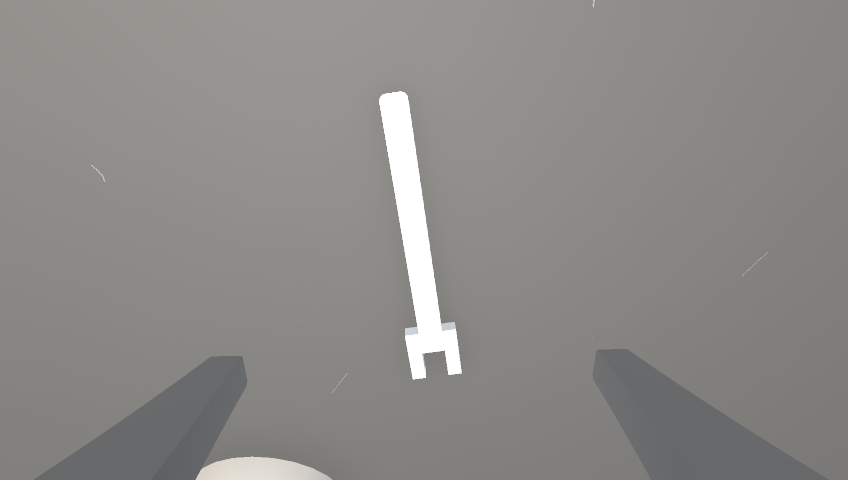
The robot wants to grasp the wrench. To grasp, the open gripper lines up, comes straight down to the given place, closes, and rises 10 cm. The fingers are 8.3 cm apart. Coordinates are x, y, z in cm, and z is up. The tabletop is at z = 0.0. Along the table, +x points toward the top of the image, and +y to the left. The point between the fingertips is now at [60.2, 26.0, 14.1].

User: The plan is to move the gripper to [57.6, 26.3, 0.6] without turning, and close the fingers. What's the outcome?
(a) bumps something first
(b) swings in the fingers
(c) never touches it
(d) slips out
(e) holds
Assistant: e
